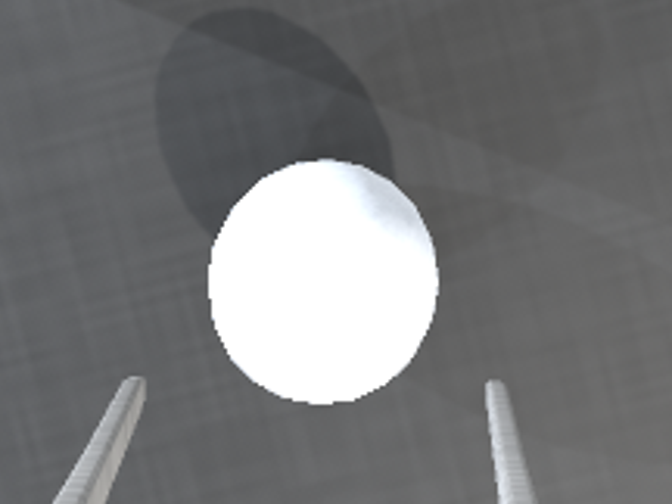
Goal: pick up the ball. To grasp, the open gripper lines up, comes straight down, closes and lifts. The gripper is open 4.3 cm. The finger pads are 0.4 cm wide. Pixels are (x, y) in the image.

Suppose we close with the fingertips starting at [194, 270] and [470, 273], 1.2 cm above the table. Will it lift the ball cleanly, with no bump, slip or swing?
Yes
